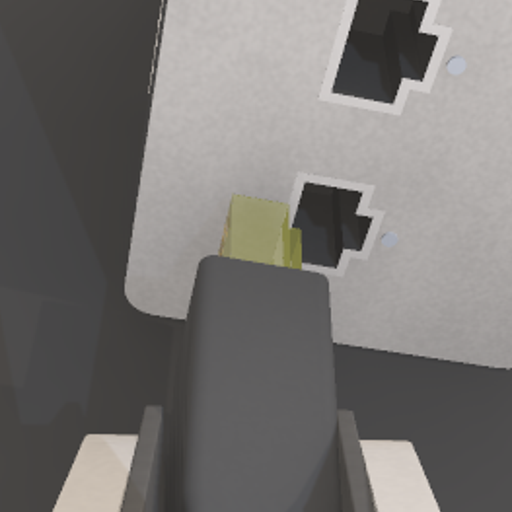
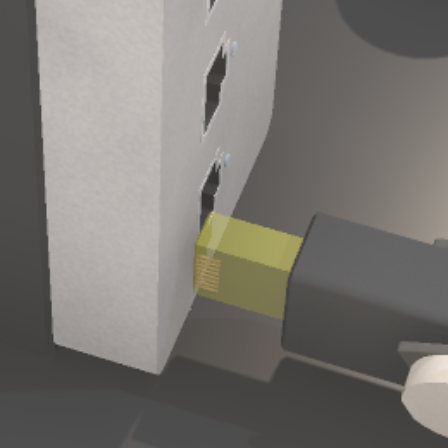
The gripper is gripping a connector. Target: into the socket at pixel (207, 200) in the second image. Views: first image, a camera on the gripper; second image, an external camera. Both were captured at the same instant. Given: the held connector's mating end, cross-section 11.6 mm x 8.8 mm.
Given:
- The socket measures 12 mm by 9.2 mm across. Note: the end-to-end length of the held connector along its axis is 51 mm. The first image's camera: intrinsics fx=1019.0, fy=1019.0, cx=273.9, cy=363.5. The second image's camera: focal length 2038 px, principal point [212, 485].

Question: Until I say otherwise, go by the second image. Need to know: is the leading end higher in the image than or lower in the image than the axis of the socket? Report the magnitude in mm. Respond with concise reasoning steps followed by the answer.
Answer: Leading end at [200, 252], socket at [207, 200]
Gap along the axis ≈ 1.9 mm
Pushed straight in, it lands at [188, 249]
Its miss has a component of 51.5 px down in the image
Scale that way ≈ 6.77 px/mm
Offset = 51.5 / 6.77 = 7.6 mm
Final answer: Lower, 7.6 mm
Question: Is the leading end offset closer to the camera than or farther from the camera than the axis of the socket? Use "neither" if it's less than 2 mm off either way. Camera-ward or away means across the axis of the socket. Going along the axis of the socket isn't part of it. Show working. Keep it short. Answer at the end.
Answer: The second image: leading end at [200, 252], socket at [207, 200]
The first image: leading end at [250, 236], socket at [321, 226]
Let g be the gap along the axis, d the offset away from the second image's camera, and s the offset downward in the second image
s ≈ 7.6 mm
In the second image it looks 1.1 mm out along the axis: 0.98 g + 0.19 d = 1.1
In the first image it looks 0.6 mm out along the axis: 0.62 g + 0.73 d + 0.28 s = 0.6
Solving: g = 1.8 mm, d = -3.6 mm
Final answer: Closer
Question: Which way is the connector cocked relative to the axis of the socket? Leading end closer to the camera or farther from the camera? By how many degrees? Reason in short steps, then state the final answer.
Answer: If it were straight, the connector would be seen about 79° from end-on
It's seen about 79° from end-on
Its tail end leans 79 - 79 = 0°
Final answer: 0 deg
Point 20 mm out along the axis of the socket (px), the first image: [328, 344]
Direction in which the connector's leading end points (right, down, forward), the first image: [-0.01, -0.72, 0.69]
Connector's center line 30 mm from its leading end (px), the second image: [394, 309]
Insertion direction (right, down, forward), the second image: [-0.94, -0.29, 0.15]
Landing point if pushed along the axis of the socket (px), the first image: [250, 226]
